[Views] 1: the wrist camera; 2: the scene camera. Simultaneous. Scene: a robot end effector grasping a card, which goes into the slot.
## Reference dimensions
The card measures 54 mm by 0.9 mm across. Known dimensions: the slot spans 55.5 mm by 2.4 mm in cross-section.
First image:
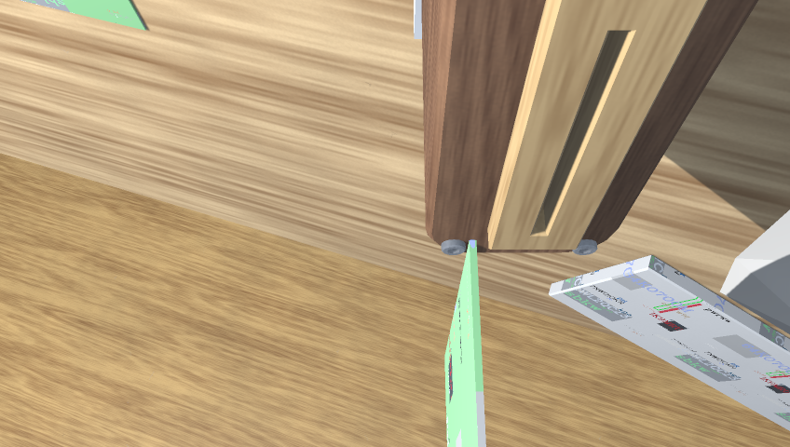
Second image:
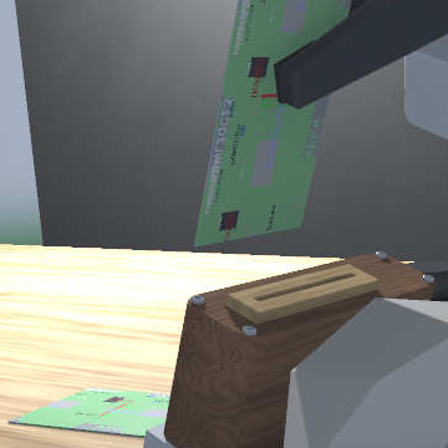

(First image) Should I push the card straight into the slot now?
Not yet. Shift the card 18.3 mm to the right and 16.5 mm toward the viewer. Then slide it straight in.
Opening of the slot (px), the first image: (571, 156)
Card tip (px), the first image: (457, 308)
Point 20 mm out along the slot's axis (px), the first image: (585, 288)
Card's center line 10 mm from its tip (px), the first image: (459, 371)
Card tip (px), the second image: (250, 236)
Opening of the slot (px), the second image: (307, 286)
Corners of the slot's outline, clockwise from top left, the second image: (253, 298), (351, 273), (355, 275), (258, 300)
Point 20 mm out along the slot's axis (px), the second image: (319, 236)
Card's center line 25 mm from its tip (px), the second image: (263, 169)
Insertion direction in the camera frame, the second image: [-0.24, 0.88, 0.41]
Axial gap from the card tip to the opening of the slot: 16.3 mm
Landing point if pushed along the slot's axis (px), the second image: (241, 277)
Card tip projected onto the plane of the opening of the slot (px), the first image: (454, 214)
